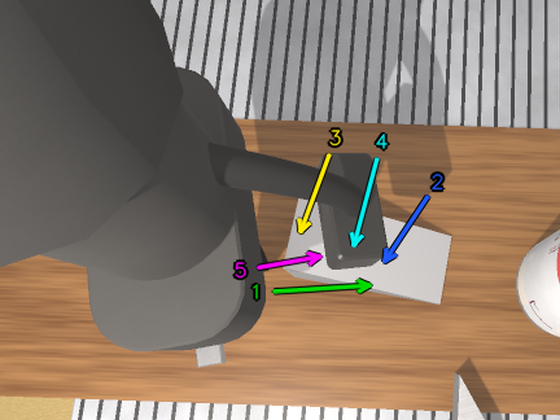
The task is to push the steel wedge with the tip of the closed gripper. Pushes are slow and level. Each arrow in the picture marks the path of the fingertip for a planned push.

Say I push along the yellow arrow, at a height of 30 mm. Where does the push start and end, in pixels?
From (329, 155) to (300, 231)

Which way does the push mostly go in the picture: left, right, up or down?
down

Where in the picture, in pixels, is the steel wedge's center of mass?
(351, 249)

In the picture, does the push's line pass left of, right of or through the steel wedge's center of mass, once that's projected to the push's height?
Left of it

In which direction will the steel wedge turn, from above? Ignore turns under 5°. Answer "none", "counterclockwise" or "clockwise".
counterclockwise
